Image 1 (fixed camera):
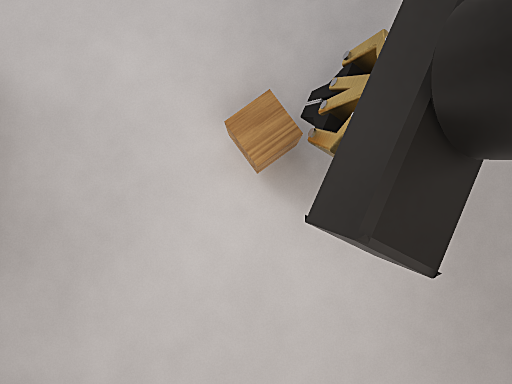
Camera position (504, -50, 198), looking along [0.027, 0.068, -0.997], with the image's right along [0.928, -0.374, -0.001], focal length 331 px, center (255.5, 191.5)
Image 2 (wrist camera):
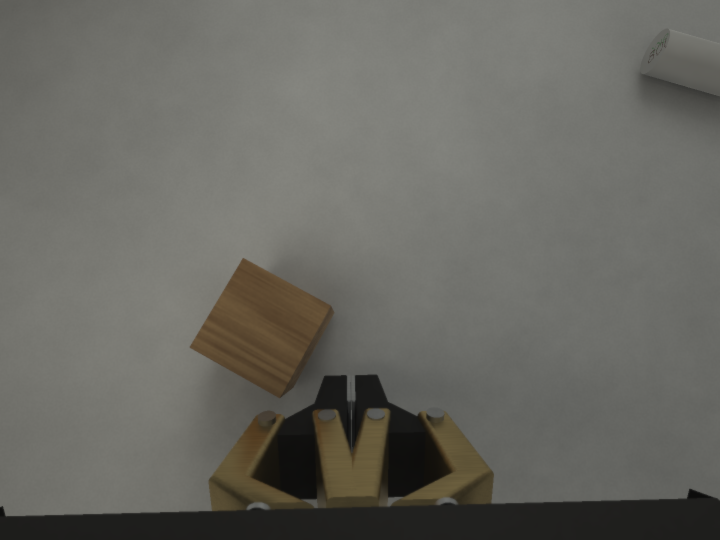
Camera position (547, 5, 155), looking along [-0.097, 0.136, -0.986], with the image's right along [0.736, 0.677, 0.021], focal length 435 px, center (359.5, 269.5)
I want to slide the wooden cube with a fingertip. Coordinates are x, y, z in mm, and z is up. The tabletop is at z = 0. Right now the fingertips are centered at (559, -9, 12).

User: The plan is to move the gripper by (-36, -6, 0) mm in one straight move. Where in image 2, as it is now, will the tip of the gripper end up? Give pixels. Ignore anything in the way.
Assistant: (257, 338)

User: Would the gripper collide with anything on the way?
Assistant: Yes.
